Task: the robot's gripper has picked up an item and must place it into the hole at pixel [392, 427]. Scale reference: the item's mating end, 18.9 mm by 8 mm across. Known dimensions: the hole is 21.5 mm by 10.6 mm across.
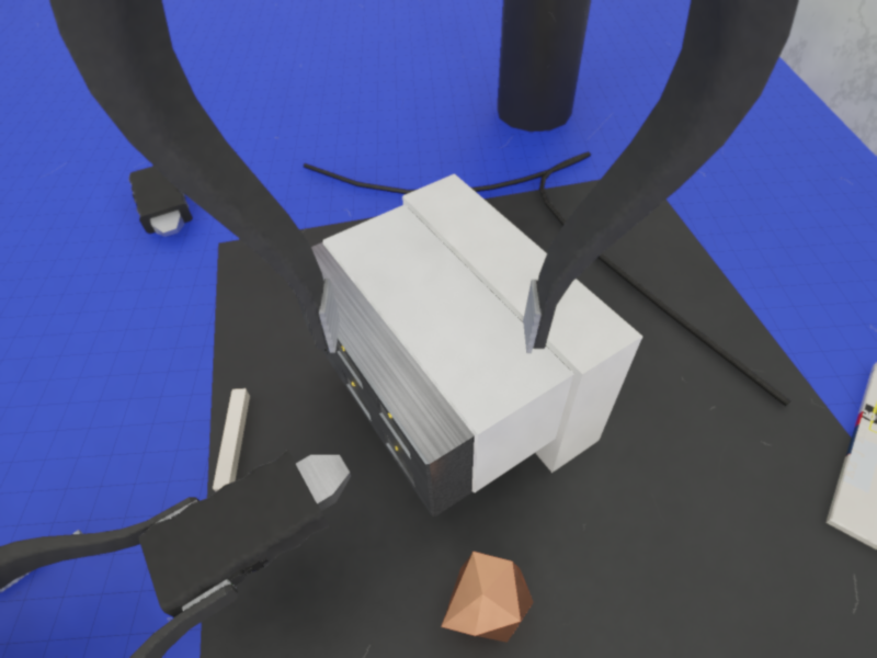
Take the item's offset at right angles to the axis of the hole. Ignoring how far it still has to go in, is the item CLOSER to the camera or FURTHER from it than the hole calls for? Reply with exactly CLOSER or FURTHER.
FURTHER
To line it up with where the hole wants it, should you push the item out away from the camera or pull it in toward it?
Pull in
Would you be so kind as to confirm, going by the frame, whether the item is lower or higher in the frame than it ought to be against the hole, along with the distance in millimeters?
Lower, 3.2 mm
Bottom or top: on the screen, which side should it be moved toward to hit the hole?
top
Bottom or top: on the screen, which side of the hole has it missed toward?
bottom
